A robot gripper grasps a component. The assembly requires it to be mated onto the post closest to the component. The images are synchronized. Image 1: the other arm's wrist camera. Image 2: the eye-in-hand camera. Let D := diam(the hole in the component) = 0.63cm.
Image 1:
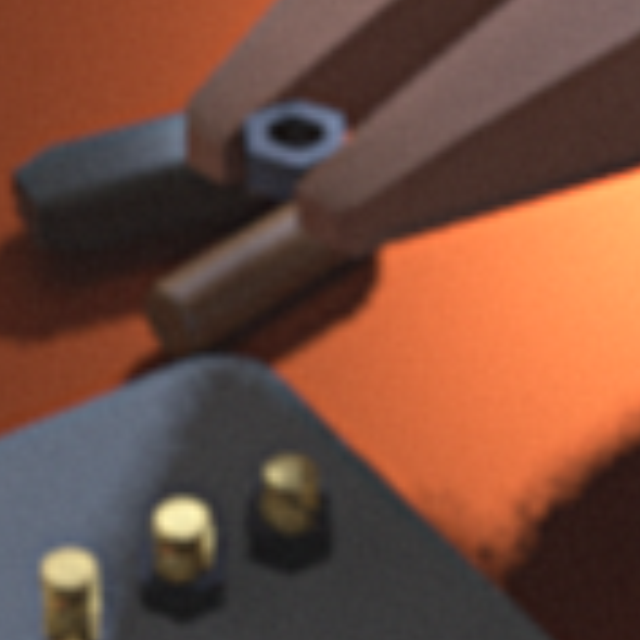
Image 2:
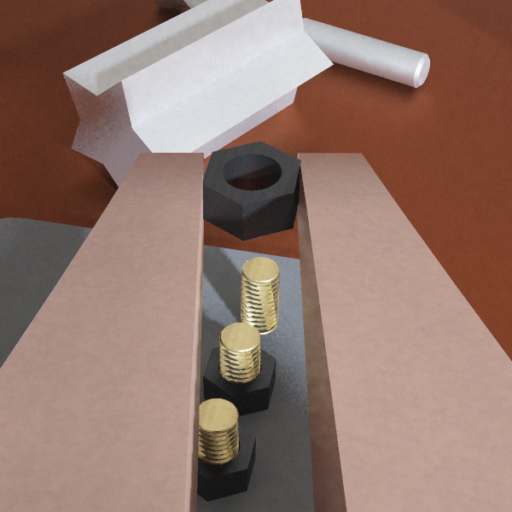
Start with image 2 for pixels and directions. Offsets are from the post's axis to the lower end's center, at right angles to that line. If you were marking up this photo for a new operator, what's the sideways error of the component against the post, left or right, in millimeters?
Right, 4.2 mm
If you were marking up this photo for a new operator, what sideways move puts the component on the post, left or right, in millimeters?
Left, 4.2 mm
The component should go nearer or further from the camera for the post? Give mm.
Further, 2.6 mm.
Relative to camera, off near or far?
Near
